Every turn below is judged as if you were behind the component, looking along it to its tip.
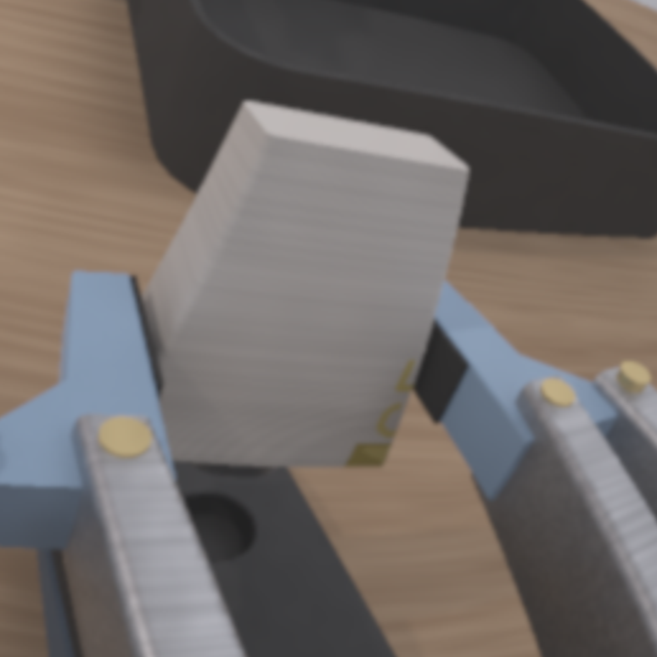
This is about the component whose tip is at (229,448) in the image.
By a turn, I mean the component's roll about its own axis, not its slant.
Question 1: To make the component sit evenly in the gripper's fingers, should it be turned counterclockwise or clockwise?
Counterclockwise
